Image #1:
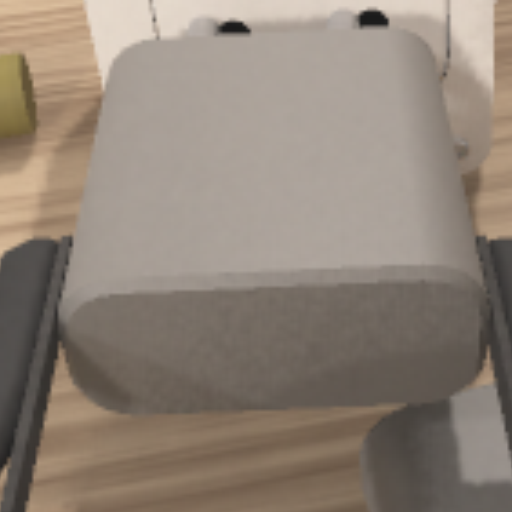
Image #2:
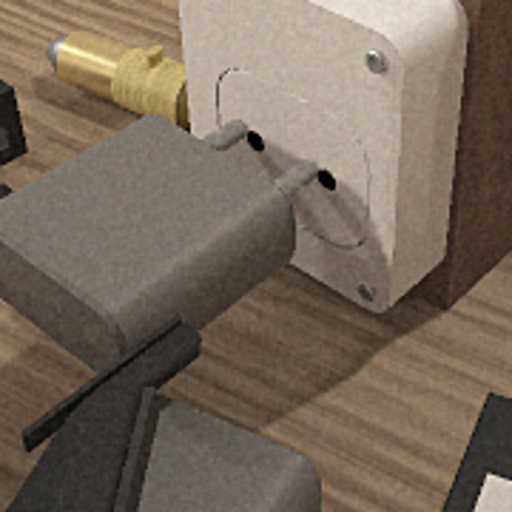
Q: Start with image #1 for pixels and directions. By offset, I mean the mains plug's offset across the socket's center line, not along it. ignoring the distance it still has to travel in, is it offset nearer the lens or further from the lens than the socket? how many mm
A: nearer the lens, 1.1 mm
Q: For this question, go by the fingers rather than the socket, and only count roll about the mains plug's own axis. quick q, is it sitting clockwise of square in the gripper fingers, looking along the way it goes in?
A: no
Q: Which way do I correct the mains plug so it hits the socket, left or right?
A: right
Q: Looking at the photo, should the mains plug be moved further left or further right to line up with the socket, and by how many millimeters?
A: Further right, 4.0 mm
